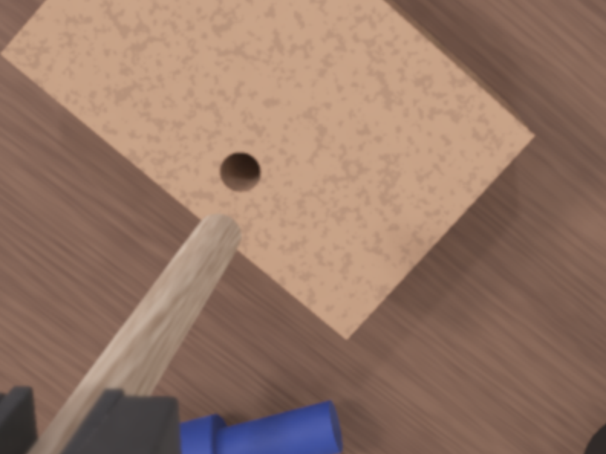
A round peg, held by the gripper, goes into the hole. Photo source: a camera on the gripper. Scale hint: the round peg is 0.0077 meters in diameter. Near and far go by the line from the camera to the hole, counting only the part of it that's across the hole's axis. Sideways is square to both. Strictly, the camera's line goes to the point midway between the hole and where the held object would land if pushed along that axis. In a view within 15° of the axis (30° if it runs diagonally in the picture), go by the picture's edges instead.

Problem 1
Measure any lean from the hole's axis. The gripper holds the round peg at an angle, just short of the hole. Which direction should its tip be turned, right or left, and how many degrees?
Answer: Left, 2 degrees
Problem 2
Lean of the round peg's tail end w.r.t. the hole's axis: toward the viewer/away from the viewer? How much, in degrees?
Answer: 7° away
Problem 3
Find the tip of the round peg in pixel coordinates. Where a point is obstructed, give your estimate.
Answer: (219, 234)
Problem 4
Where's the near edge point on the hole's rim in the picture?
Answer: (250, 154)
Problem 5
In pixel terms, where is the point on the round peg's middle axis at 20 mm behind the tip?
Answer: (185, 284)
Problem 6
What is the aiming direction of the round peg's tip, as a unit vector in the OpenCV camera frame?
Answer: [0.04, -0.24, 0.97]
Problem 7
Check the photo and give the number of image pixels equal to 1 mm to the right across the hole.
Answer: 4.7
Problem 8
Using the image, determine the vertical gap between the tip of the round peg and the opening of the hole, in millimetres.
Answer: 44.9
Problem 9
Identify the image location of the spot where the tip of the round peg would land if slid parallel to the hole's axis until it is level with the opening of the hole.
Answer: (253, 174)
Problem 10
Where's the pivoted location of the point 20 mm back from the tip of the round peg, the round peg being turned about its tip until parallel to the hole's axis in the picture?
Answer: (197, 273)
